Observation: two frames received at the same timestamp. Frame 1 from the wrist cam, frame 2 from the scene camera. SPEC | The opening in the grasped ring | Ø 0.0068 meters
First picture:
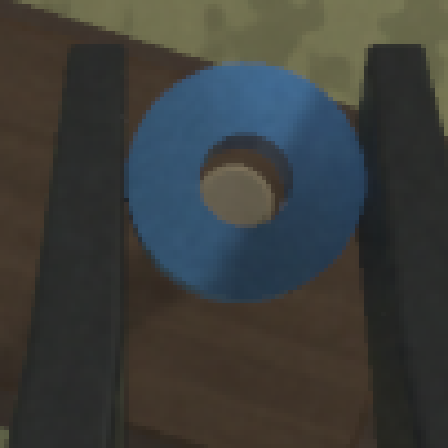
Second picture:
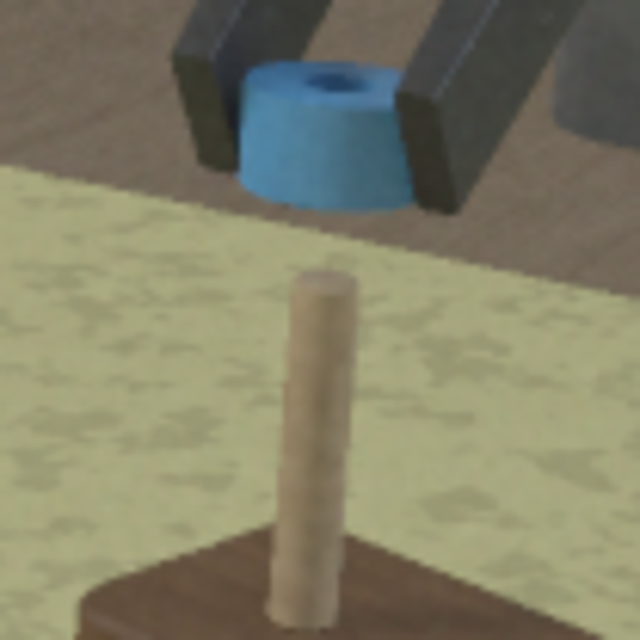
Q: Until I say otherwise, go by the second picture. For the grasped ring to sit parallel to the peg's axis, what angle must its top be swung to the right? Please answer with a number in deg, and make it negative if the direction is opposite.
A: 0
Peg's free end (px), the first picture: (234, 202)
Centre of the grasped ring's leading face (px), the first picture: (239, 192)
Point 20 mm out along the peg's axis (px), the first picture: (246, 176)
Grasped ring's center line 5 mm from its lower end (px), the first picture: (242, 186)
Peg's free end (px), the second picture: (327, 277)
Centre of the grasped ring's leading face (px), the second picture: (333, 186)
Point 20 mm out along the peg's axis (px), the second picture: (342, 65)
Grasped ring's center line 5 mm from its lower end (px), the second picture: (337, 133)
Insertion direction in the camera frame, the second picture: [-0.06, 0.97, 0.25]
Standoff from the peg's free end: 8.6 mm
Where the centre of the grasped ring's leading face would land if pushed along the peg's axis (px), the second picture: (326, 277)
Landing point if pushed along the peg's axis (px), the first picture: (234, 202)
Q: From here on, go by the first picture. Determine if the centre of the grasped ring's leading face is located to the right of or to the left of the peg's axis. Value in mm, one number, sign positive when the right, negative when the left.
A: 0.0
